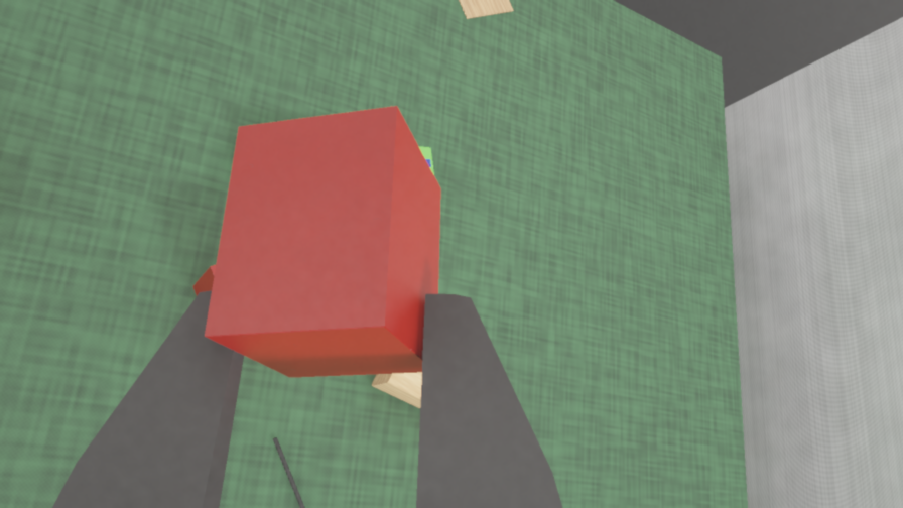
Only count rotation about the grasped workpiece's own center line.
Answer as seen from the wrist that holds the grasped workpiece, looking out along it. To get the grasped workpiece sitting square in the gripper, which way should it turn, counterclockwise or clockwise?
clockwise
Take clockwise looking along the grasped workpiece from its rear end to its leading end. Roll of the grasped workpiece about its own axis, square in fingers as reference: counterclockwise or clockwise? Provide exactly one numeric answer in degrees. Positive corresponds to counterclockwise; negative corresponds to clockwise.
13.7
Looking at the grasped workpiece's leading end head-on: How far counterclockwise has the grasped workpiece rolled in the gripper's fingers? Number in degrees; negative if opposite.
-13.7
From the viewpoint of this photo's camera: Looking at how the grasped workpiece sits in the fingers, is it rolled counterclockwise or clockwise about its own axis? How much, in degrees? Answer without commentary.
counterclockwise, 13.7°
